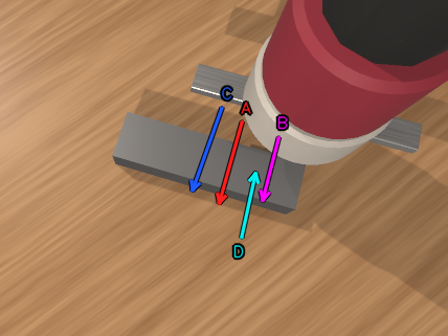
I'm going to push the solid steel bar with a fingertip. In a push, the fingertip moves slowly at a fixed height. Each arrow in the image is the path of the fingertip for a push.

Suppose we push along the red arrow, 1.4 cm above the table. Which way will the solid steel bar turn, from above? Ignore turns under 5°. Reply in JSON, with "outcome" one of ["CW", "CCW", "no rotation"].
{"outcome": "CW"}
